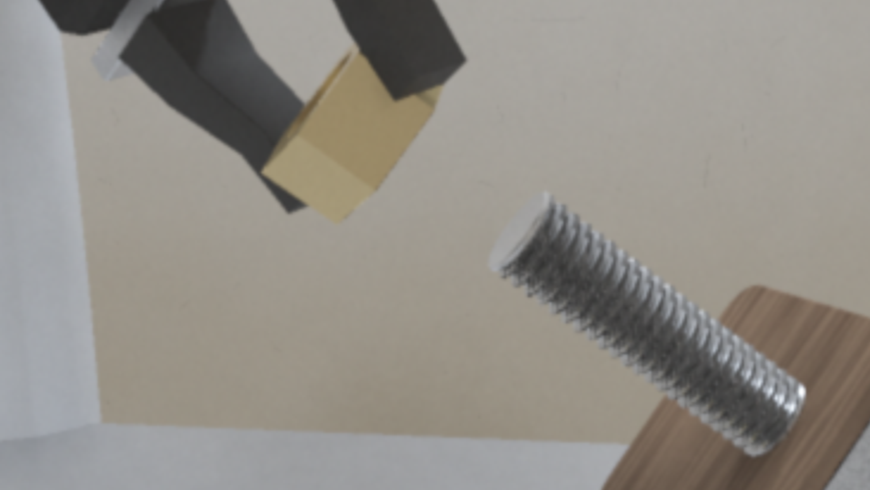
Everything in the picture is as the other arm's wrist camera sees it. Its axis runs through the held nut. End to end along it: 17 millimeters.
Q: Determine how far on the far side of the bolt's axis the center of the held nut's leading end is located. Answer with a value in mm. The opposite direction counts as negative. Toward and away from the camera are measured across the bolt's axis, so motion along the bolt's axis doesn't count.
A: 3.9

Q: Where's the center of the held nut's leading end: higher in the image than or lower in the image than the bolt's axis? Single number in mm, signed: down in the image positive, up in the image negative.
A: 1.5

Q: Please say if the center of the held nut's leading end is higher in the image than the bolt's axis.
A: No
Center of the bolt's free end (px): (516, 229)
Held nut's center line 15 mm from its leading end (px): (328, 100)
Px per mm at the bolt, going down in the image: 5.0
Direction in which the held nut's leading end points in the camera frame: [0.74, 0.55, 0.39]
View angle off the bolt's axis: 77.4°

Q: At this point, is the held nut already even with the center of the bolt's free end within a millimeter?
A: No
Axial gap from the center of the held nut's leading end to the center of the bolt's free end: 28.0 mm
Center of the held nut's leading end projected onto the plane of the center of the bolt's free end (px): (508, 232)
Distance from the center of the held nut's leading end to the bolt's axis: 4.2 mm
